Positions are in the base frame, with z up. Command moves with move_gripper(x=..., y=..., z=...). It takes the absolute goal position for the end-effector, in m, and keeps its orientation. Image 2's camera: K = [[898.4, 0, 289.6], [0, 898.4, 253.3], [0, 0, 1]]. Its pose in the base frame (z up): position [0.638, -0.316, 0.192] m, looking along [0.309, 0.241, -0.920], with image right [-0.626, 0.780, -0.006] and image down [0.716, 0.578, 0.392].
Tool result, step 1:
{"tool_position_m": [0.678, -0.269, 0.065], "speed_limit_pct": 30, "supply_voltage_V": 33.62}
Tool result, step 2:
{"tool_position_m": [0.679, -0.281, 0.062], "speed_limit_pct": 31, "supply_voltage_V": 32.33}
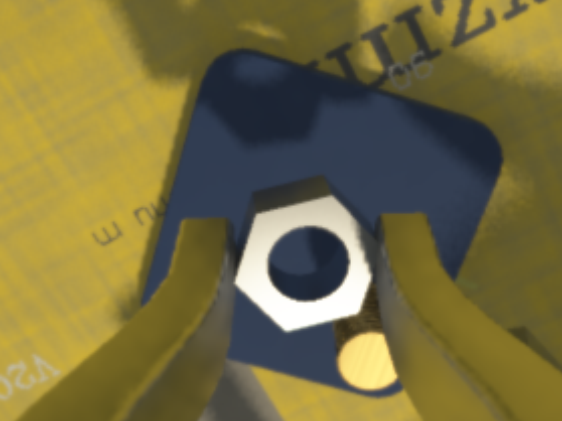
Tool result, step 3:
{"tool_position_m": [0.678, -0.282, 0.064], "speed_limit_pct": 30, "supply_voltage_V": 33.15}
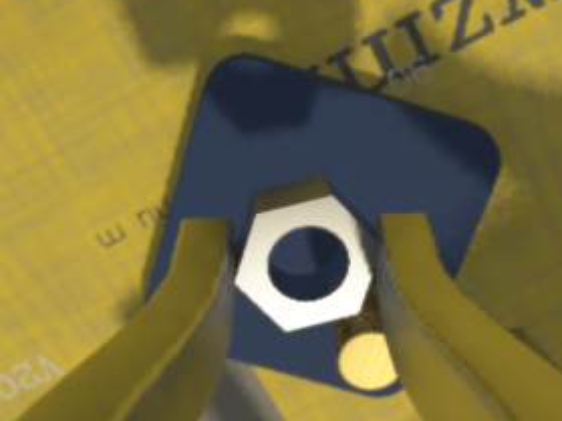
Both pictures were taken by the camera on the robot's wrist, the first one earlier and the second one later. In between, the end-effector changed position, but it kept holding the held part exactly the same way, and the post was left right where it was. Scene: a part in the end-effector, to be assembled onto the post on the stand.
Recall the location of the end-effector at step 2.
[0.679, -0.281, 0.062]

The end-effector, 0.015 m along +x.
move_gripper(x=0.693, y=-0.282, z=0.064)
